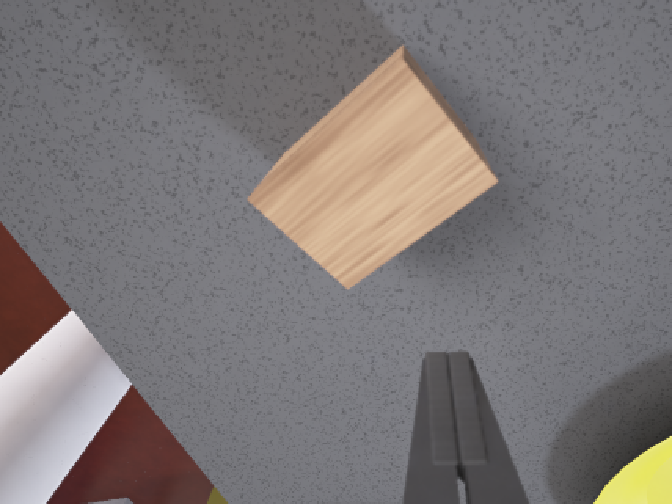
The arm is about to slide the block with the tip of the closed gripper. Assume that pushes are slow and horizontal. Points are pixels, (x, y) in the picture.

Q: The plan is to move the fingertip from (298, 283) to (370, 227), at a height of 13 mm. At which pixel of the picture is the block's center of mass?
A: (375, 165)

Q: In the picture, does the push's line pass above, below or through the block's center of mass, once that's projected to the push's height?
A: Below it

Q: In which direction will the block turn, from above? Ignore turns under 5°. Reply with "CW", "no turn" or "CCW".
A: CCW
